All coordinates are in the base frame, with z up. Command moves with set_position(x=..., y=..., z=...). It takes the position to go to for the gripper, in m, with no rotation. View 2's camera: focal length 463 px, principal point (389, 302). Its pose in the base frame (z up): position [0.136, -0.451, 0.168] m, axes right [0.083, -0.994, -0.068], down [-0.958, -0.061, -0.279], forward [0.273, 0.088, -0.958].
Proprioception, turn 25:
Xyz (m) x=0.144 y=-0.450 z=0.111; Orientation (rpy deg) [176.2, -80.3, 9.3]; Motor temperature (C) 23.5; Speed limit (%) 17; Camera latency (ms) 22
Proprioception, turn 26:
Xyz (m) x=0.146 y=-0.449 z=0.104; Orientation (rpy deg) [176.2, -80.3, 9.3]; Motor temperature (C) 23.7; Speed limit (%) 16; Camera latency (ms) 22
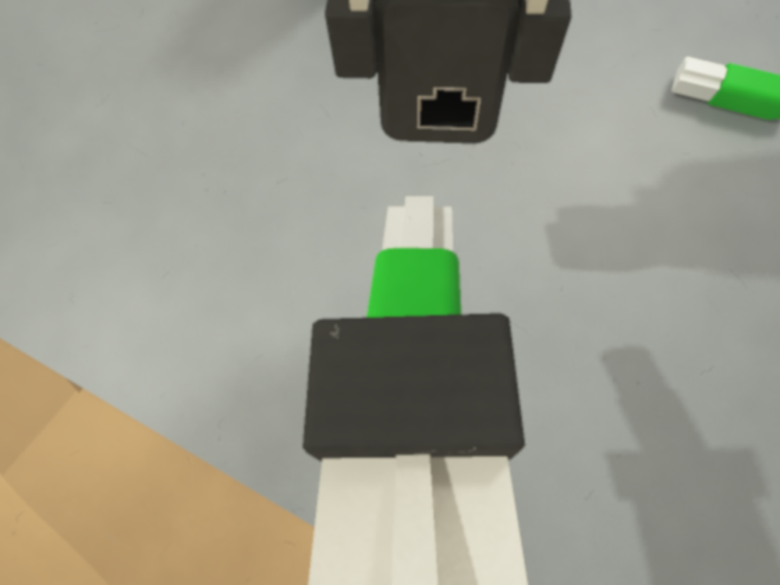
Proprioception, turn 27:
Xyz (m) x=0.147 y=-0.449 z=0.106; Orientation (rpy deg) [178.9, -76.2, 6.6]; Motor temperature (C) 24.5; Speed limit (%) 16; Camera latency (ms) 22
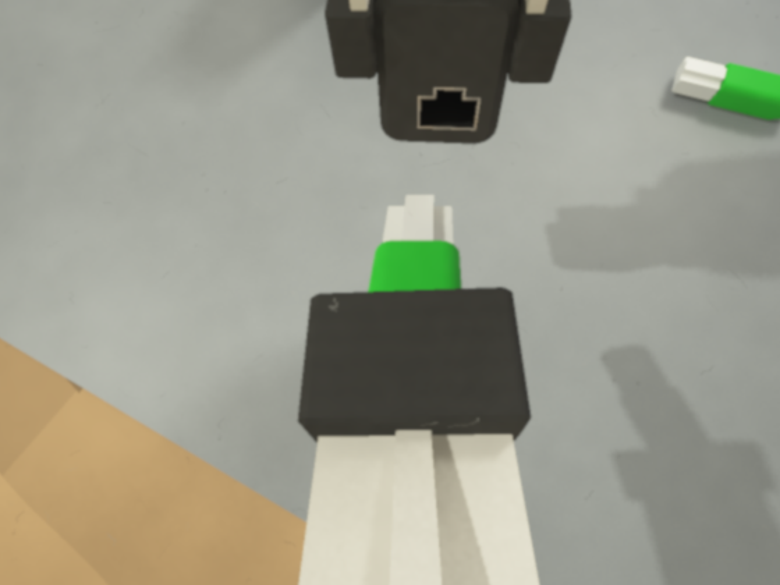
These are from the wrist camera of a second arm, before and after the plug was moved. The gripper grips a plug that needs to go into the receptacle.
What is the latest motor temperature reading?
24.5 C
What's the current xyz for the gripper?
x=0.147 y=-0.449 z=0.106
